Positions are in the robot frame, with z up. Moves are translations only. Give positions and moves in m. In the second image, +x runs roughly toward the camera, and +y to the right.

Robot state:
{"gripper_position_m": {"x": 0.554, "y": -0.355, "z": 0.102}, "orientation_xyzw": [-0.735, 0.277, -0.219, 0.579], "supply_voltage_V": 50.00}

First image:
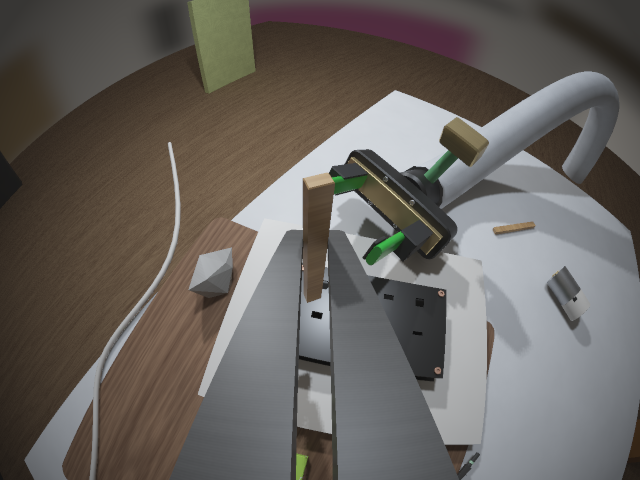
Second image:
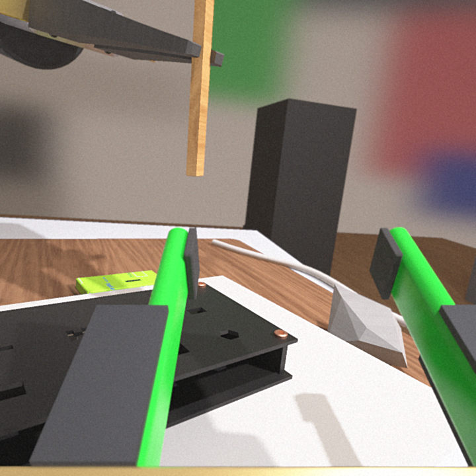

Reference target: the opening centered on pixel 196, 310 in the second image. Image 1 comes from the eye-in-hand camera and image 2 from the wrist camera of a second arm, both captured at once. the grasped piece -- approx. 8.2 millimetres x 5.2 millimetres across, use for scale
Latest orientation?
[-0.735, 0.277, -0.219, 0.579]
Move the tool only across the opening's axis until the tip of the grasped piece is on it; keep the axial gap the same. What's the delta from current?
{"x": 0.010, "y": 0.007, "z": 0.000}
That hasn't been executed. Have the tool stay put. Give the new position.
{"x": 0.554, "y": -0.355, "z": 0.102}
